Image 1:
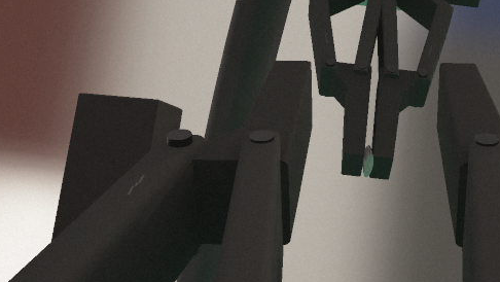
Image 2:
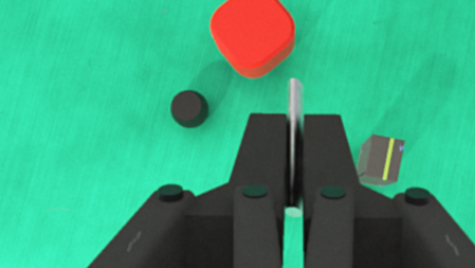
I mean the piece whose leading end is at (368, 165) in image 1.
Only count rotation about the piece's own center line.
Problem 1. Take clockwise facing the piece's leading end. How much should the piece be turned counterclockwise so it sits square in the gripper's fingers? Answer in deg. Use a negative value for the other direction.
7

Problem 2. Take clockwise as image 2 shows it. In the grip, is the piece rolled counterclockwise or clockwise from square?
Counterclockwise

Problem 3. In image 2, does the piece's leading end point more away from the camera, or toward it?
Away
